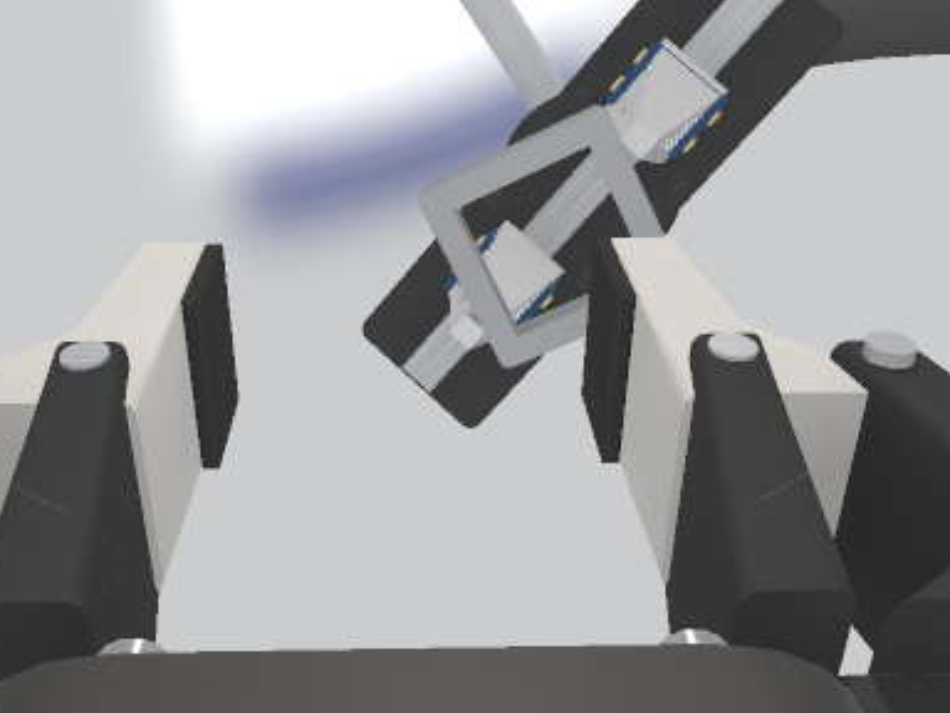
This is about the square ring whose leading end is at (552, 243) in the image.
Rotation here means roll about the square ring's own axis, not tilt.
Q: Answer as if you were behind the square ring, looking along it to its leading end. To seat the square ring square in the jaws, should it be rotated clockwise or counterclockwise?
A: clockwise
